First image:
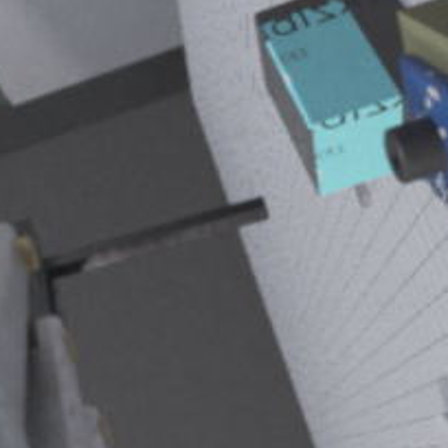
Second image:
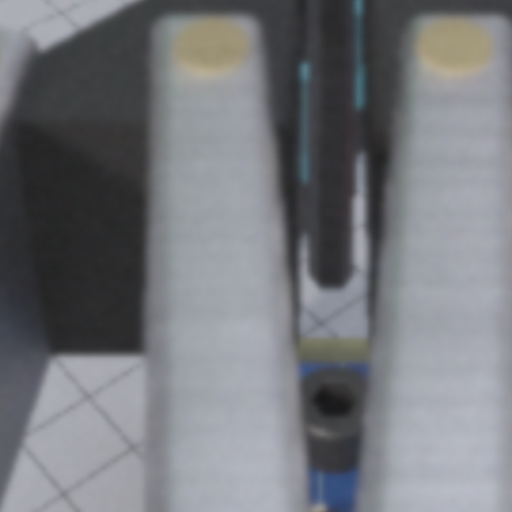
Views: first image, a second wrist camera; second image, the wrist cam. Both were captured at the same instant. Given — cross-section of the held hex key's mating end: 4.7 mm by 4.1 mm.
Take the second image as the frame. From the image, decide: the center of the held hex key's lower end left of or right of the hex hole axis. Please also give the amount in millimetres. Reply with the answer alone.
left, 0.5 mm
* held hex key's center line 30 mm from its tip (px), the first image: (93, 256)
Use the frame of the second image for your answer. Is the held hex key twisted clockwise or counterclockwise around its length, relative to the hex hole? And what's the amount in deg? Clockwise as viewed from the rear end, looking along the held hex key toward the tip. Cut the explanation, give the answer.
0.0 deg
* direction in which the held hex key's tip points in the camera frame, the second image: [-0.01, 0.88, 0.48]
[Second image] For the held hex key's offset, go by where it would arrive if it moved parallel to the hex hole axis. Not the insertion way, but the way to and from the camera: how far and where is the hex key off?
2.5 mm too close to the camera
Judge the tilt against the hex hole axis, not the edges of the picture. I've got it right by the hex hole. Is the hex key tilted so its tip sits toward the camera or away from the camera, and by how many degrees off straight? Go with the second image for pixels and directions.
Tip toward the camera, 4.0°
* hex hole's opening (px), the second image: (335, 398)
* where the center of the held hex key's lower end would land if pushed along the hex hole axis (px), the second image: (330, 416)
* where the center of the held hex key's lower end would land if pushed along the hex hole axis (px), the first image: (399, 165)
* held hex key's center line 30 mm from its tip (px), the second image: (332, 32)
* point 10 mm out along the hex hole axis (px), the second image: (335, 336)
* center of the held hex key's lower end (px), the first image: (266, 207)
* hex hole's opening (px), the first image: (393, 157)
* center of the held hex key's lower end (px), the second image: (331, 277)
